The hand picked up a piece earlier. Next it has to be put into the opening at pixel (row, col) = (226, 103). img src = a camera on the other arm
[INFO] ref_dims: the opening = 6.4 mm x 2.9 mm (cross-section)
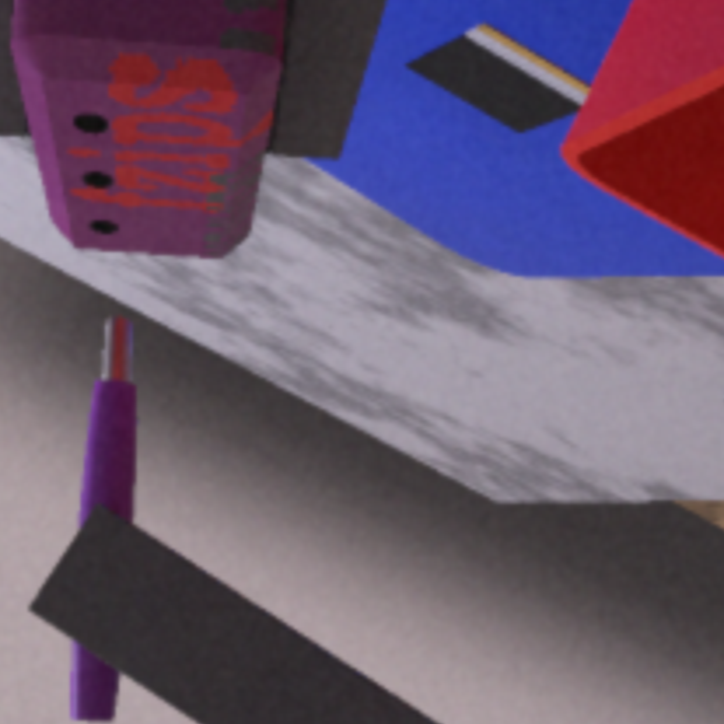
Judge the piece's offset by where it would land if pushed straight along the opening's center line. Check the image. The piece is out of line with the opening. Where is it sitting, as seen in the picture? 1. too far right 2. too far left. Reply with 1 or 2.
1

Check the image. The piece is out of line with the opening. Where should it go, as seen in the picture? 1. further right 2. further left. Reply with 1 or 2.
2

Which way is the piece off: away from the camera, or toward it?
toward

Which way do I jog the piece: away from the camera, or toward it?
away

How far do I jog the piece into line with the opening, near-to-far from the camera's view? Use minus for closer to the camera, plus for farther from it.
+11.5 mm
